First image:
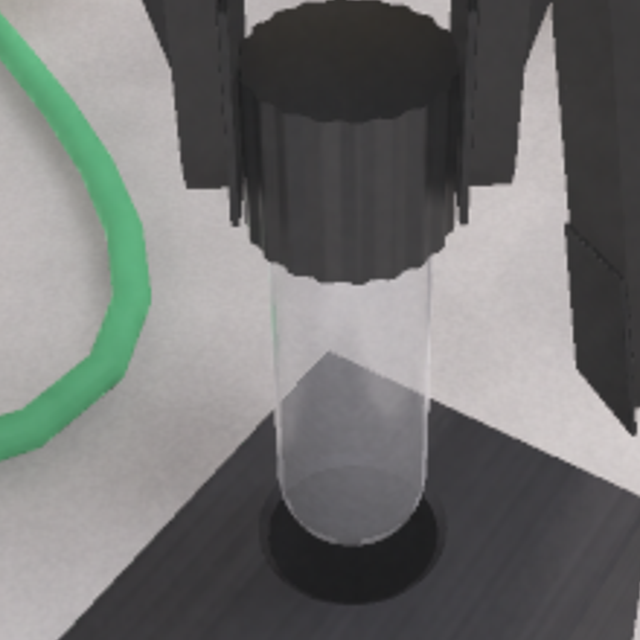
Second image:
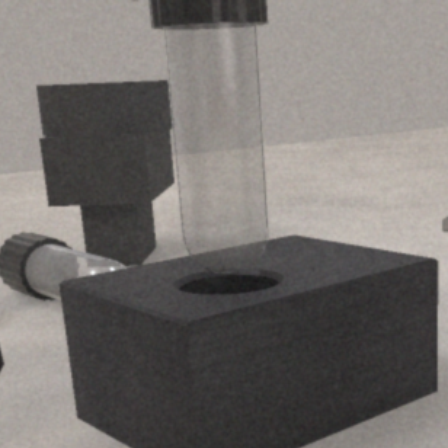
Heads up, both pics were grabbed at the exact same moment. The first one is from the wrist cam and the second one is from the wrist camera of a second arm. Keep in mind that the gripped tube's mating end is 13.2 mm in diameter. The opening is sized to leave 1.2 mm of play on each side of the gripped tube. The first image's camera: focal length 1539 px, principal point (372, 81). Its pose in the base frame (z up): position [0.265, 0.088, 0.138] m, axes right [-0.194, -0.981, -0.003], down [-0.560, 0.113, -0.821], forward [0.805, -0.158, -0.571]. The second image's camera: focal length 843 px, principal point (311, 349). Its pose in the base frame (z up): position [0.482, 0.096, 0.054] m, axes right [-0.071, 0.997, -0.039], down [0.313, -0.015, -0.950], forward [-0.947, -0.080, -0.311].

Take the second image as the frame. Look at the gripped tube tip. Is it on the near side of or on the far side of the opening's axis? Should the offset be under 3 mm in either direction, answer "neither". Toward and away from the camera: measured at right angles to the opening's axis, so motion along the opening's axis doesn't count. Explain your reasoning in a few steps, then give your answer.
The second image: bottom at (228, 272), opening at (229, 280)
The first image: bottom at (352, 516), opening at (352, 525)
Let g be the gap along the axis, d the offset away from the second image's camera, and s the offset to the right in the second image
s ≈ 0.0 mm
In the second image it looks 1.2 mm out along the axis: 0.97 g + 0.23 d = 1.2
In the first image it looks 0.7 mm out along the axis: 0.63 g - 0.73 d - 0.27 s = 0.7
Solving: g = 1.2 mm, d = 0.1 mm
=> neither
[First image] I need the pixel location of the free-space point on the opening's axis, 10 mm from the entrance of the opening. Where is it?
(351, 450)
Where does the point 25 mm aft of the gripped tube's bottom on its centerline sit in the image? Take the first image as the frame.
(350, 315)
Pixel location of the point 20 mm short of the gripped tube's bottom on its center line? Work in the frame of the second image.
(218, 140)
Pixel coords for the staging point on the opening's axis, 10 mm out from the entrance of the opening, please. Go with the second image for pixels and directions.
(224, 216)
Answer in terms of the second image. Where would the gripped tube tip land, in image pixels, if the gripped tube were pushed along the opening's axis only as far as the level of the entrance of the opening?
(229, 280)
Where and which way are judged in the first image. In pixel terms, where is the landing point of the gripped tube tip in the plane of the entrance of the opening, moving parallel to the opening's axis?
(352, 525)
